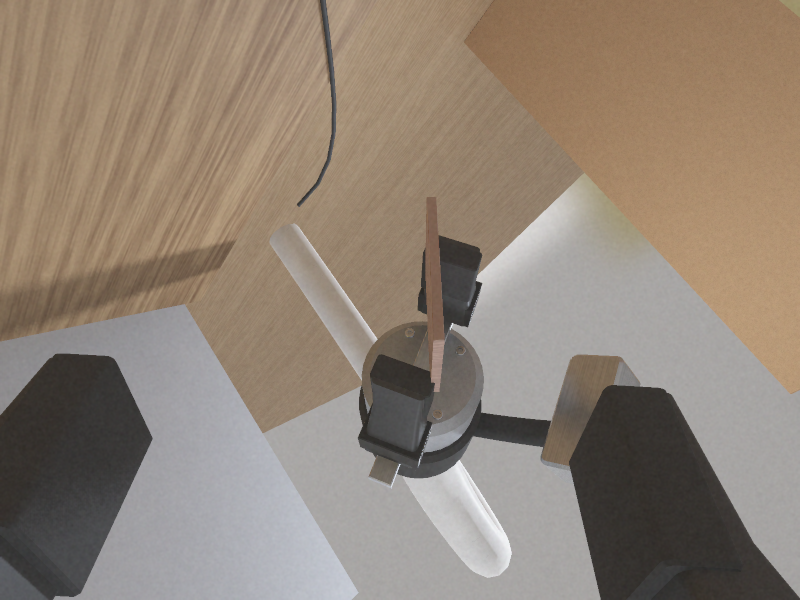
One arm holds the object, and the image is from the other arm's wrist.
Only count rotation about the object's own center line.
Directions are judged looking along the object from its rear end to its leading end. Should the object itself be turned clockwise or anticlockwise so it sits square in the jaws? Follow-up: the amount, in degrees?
Anticlockwise, 22°
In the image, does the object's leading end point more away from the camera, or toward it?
Toward
